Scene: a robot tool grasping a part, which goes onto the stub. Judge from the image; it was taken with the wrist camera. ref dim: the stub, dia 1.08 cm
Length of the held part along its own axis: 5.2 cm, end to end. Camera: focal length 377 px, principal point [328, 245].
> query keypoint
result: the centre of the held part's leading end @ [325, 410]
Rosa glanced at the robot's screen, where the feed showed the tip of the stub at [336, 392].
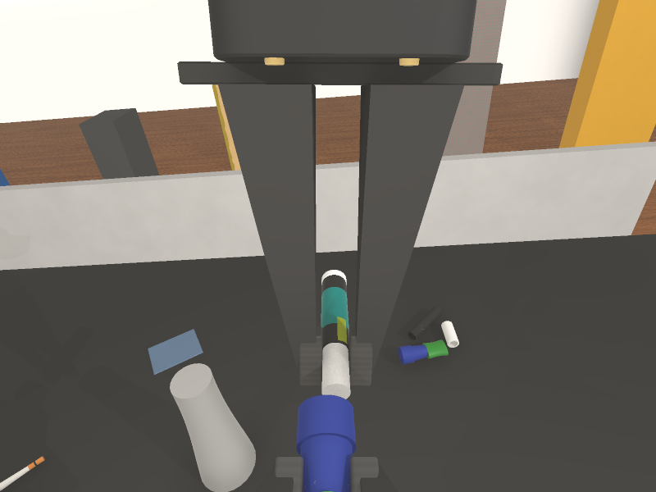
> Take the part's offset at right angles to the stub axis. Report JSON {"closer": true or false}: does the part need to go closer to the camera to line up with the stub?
{"closer": false}

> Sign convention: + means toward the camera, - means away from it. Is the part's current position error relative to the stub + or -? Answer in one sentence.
The error is +.
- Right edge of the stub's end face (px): [350, 392]
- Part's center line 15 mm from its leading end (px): [326, 454]
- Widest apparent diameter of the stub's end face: 28 px
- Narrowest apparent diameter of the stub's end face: 18 px
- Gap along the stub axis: 9.3 mm
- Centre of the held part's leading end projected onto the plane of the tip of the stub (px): [325, 387]
